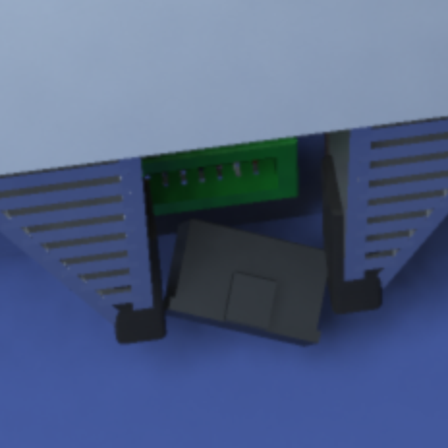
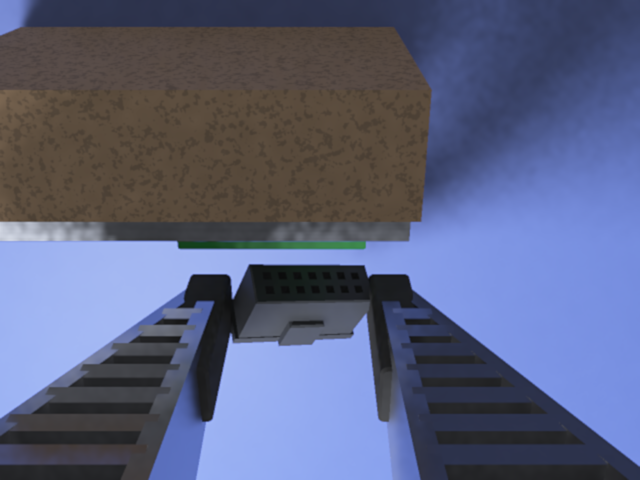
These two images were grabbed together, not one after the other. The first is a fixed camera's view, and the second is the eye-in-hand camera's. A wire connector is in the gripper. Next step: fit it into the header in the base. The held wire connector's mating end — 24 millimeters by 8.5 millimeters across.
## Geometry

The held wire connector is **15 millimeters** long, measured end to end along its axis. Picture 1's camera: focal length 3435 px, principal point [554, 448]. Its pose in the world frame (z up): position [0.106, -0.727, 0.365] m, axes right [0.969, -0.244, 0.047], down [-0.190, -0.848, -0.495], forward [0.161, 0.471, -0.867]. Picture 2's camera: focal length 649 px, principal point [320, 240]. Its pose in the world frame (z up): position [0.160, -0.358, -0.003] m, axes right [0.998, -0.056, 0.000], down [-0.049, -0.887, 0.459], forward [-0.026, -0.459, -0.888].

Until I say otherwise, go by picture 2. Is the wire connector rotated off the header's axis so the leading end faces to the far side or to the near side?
near side
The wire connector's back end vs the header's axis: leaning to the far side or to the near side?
far side
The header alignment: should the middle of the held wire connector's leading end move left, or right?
left
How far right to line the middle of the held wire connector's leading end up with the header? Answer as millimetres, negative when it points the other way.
-7
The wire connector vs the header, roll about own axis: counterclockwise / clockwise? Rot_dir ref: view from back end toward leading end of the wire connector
clockwise
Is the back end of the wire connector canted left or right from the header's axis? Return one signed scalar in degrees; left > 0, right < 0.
+18
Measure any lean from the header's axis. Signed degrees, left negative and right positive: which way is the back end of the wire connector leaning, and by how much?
-18°
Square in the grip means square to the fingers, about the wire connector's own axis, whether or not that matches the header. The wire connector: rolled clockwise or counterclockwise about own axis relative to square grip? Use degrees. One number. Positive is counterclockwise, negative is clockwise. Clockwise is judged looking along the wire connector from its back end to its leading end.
-13
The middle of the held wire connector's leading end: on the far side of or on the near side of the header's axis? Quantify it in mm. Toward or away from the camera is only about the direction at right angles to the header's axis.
0 mm
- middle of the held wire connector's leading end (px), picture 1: [255, 236]
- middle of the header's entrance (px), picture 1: [203, 182]
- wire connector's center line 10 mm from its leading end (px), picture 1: [243, 296]
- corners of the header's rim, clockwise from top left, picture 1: [126, 176], [276, 156], [278, 188], [130, 208]
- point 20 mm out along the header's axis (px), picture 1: [220, 284]
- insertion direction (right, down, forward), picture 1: [-0.19, -0.86, 0.48]
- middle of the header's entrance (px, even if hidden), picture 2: [274, 229]
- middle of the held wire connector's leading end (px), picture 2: [313, 282]
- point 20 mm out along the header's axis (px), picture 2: [278, 321]
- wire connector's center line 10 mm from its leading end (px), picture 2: [297, 308]
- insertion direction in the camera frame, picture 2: [0.00, -0.89, -0.46]
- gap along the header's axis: 12 mm
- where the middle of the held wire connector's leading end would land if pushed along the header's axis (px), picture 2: [313, 227]
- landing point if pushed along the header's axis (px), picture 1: [245, 178]
